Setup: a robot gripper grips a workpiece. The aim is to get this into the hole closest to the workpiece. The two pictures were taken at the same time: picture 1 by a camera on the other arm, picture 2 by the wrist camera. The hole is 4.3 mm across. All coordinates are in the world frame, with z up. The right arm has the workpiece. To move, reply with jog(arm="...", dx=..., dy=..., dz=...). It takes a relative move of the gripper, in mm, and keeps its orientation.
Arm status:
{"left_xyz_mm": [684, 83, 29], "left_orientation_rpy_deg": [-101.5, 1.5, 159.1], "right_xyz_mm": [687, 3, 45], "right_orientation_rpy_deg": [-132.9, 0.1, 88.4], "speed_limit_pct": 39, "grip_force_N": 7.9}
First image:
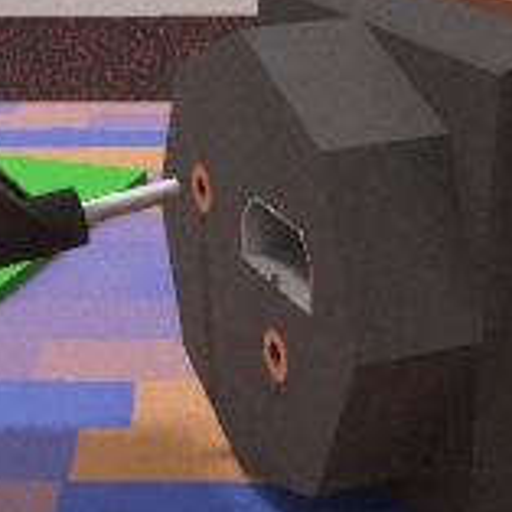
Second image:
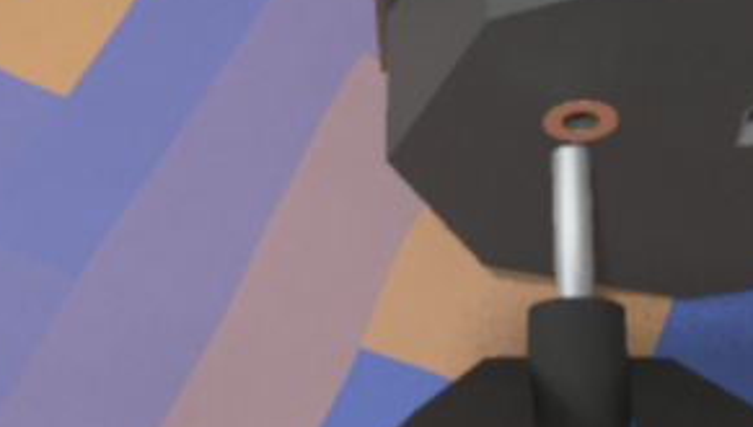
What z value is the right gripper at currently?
45

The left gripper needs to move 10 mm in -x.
jog(arm="left", dx=-10, dy=0, dz=0)
